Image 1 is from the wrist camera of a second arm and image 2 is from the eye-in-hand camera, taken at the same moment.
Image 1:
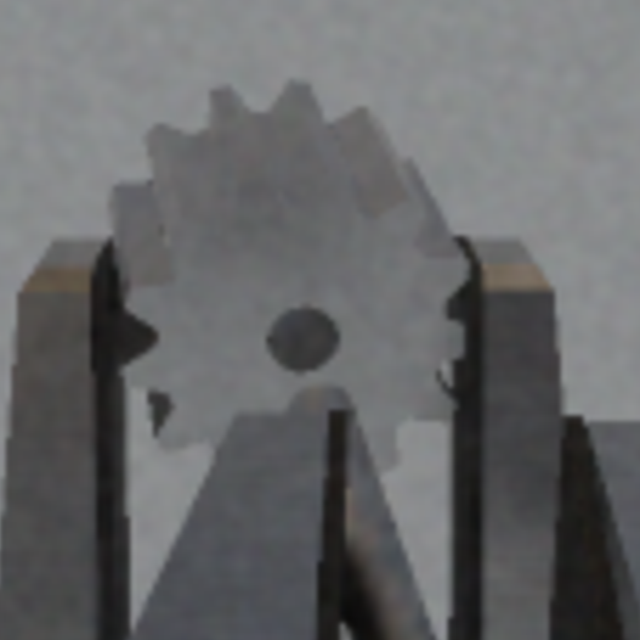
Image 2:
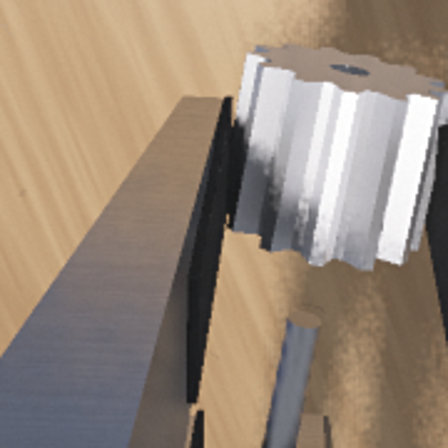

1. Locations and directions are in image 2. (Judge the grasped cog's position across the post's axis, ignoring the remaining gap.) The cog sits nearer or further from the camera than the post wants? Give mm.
Nearer, 1 mm.
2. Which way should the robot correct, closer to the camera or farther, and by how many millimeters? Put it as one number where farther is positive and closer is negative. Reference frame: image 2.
+1 mm
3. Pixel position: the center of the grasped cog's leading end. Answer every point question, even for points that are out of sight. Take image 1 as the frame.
(303, 339)
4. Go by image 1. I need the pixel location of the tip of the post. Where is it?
(319, 413)
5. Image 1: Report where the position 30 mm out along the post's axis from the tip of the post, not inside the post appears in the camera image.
(269, 258)
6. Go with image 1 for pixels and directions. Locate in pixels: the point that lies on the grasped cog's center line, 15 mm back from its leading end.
(279, 267)
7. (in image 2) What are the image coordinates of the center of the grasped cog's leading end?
(318, 224)
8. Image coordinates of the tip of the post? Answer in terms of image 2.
(304, 319)
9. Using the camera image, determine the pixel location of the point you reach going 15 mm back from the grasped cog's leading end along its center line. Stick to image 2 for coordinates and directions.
(339, 124)
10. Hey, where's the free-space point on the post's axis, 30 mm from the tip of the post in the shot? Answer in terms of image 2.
(344, 125)
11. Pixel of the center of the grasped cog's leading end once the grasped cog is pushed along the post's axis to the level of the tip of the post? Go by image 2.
(298, 321)
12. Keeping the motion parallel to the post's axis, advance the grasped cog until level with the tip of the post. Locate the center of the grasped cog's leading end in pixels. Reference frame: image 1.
(331, 425)
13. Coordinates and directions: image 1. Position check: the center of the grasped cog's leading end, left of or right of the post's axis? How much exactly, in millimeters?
1 mm right
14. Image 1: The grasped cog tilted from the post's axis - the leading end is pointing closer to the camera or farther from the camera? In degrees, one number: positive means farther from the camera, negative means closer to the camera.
0.0
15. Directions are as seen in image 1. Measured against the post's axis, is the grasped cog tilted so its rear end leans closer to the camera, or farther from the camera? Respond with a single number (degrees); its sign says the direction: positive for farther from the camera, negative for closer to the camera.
0.0
